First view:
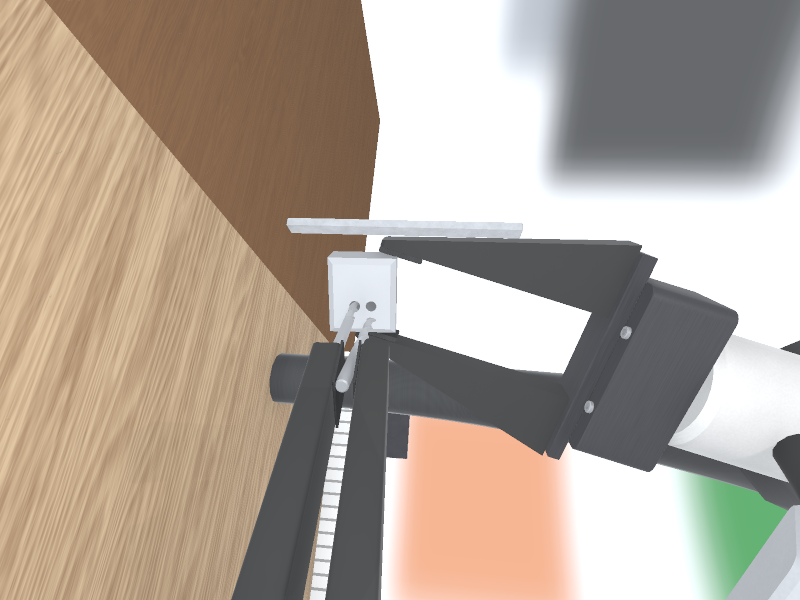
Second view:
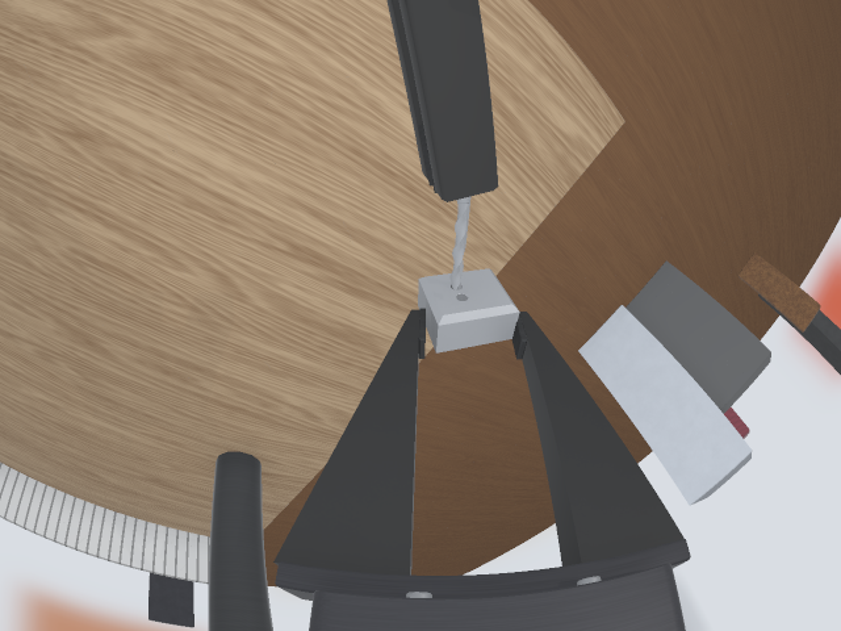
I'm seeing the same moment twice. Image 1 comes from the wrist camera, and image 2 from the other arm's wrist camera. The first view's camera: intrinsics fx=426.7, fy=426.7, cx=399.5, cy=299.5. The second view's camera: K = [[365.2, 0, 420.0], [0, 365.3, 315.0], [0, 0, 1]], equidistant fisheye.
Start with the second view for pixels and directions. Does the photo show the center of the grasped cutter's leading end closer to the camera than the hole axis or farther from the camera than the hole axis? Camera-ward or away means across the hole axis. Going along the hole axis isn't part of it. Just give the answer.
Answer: Closer
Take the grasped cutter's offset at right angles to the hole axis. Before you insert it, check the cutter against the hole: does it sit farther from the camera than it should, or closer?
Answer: Closer
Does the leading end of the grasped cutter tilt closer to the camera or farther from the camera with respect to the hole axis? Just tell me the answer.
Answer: Closer
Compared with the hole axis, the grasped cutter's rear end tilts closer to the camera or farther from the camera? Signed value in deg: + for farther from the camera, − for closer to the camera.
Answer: 3
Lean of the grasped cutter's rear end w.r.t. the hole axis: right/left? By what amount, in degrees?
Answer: 0°
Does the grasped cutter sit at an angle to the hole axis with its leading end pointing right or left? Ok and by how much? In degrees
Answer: 0°
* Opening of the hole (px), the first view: (371, 306)
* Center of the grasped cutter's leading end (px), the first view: (371, 319)
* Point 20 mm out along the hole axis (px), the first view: (366, 323)
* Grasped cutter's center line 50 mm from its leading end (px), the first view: (346, 375)
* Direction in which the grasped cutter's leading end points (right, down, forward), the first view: [0.07, -0.26, 0.96]
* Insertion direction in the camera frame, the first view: [0.02, -0.29, 0.96]
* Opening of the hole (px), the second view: (462, 297)
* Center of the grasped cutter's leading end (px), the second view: (454, 287)
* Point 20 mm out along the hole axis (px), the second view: (467, 250)
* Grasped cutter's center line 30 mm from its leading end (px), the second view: (462, 205)
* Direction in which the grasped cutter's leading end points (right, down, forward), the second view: [-0.03, 0.78, 0.63]
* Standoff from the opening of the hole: 6 mm
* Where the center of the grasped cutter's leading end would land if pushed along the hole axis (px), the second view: (453, 299)
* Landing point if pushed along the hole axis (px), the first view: (372, 315)
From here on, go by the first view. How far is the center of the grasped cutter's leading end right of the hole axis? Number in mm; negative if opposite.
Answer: 1
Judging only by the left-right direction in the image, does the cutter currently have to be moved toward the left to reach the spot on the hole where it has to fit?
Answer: Yes
